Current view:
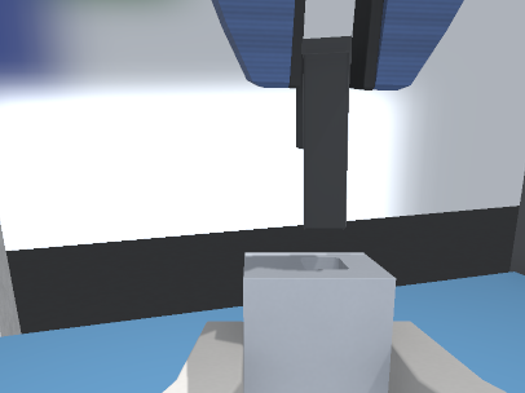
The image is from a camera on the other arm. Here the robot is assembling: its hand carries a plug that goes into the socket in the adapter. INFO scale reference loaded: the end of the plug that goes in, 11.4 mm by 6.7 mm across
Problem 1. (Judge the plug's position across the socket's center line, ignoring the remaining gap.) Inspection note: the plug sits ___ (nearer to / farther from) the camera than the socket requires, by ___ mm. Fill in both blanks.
Nearer to, 3 mm
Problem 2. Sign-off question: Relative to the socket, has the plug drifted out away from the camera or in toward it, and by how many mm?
In toward the camera, 3 mm
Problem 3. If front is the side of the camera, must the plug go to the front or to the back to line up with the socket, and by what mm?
To the back, 3 mm.
